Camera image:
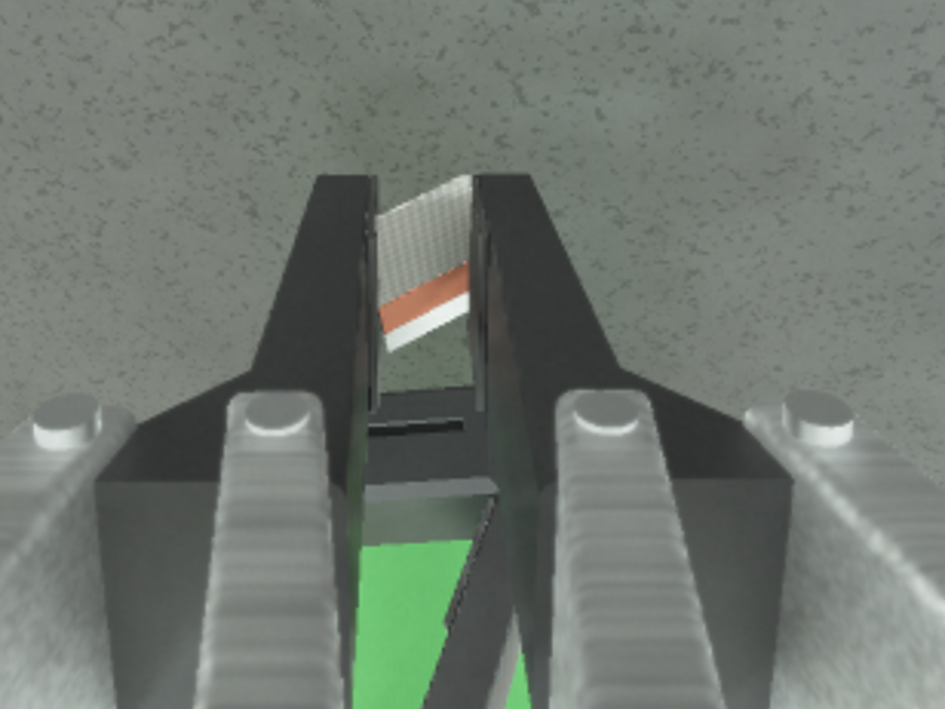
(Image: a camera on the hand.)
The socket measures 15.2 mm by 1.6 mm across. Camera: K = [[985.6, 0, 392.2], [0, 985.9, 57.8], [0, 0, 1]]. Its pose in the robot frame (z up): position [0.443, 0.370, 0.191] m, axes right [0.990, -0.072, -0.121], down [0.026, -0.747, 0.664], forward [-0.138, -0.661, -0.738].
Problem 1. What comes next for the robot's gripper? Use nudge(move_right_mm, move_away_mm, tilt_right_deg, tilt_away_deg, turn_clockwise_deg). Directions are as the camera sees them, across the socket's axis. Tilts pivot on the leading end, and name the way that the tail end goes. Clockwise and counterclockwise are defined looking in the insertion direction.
nudge(-6.5, 2.8, -1, 2, 27)
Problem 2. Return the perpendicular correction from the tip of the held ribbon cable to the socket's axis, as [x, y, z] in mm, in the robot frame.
[-7.0, -0.6, -0.7]
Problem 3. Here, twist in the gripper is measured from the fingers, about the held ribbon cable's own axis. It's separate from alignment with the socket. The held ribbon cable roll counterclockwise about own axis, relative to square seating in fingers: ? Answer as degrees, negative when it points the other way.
27
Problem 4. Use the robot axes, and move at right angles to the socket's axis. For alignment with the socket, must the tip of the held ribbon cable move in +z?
no
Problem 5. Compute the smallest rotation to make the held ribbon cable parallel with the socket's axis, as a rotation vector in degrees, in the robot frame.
[-1, 0, 2]
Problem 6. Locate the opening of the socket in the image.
(412, 427)
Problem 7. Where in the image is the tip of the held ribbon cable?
(436, 325)
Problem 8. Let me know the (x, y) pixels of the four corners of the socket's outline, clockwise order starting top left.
(362, 426), (462, 418), (462, 428), (362, 436)
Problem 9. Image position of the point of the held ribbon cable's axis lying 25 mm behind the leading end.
(416, 201)
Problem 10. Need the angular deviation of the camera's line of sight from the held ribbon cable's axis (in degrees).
33°
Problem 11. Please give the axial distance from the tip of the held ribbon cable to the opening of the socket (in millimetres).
28.0 mm
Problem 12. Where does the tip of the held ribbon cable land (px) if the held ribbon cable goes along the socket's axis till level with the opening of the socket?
(458, 434)
